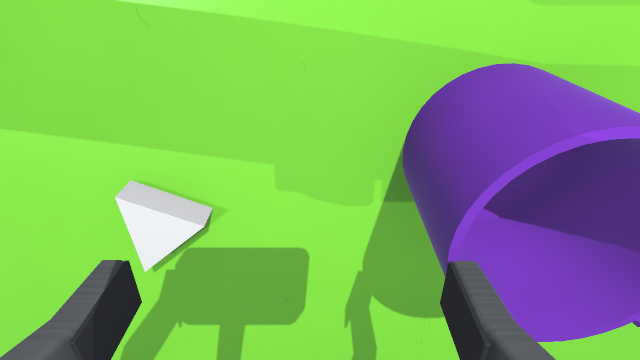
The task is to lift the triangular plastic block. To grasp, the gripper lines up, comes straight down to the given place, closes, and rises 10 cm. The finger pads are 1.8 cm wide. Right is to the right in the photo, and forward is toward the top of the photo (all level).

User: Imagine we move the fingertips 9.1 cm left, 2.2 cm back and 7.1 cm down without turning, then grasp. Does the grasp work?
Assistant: Yes.

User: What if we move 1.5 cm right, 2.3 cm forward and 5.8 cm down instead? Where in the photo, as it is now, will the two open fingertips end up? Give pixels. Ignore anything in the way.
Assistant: (217, 144) and (449, 145)
